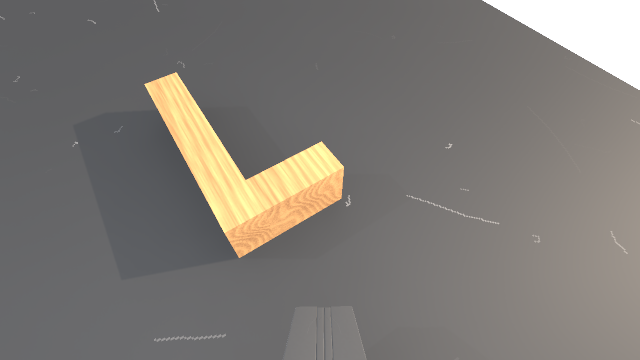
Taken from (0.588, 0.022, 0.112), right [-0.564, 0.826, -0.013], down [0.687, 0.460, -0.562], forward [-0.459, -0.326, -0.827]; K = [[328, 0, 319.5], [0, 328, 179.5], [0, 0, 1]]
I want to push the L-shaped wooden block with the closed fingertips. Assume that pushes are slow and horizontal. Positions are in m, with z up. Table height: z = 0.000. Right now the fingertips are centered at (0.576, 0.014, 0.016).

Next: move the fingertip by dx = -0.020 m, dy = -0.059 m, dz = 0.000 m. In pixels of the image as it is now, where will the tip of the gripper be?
(218, 184)

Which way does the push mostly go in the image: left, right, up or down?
up

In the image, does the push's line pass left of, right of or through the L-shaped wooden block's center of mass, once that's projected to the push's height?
Left of it

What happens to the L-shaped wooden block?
It slides, and turns clockwise by about 15° (seen from above).

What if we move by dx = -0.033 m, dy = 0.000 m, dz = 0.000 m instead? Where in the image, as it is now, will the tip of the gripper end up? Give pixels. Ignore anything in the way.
(382, 242)
